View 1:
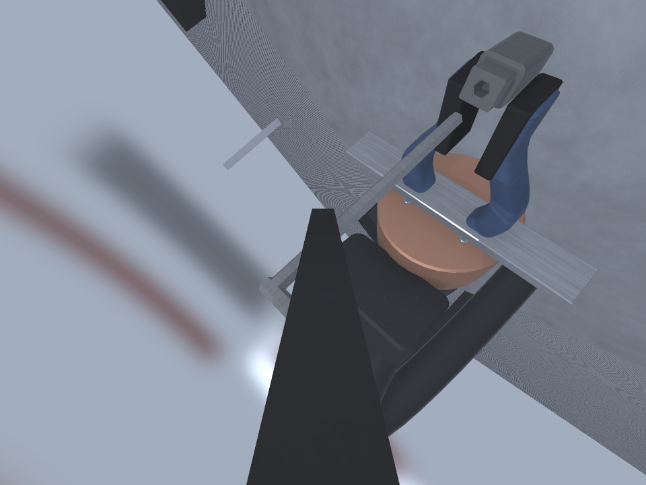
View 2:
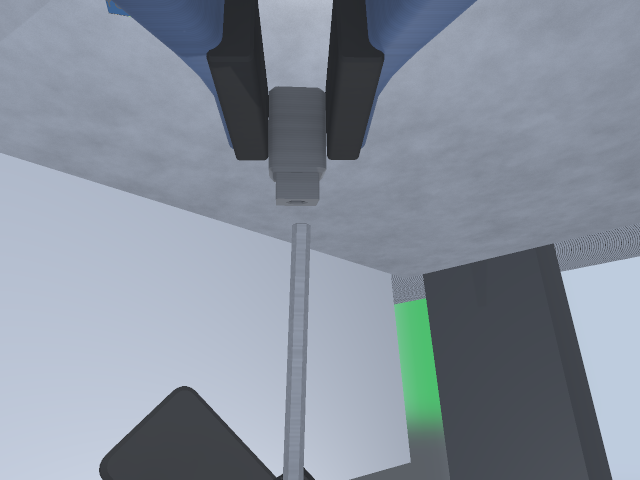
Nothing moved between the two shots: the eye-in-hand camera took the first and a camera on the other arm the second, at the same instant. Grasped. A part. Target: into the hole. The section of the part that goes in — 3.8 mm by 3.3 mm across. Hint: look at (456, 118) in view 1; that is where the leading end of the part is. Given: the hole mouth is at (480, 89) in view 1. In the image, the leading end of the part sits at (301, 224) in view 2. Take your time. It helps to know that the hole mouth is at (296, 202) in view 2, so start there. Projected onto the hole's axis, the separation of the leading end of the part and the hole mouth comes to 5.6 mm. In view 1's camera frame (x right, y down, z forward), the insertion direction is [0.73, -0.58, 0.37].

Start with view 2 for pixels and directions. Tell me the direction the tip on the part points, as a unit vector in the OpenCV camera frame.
[0.03, -0.98, 0.18]
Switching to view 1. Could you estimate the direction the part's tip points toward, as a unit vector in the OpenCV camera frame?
[0.70, -0.65, 0.31]
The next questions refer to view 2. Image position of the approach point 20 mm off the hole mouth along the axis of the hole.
(297, 294)
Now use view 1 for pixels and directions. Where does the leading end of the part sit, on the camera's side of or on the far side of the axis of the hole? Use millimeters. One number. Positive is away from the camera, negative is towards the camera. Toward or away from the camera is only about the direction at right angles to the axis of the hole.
+5.5
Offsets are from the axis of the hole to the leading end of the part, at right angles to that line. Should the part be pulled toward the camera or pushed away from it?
pulled
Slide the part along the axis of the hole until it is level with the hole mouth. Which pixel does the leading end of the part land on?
(467, 109)
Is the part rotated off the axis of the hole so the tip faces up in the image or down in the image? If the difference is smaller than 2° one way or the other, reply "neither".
up
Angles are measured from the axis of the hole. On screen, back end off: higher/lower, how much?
Lower, 4.4°
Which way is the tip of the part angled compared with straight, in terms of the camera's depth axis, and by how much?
Toward the camera, 3.3°
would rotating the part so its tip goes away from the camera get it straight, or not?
yes
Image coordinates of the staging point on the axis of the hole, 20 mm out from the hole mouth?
(436, 122)
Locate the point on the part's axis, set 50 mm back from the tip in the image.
(329, 236)
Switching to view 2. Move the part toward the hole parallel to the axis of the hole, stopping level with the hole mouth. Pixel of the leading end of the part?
(301, 197)
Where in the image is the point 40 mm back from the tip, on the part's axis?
(294, 433)
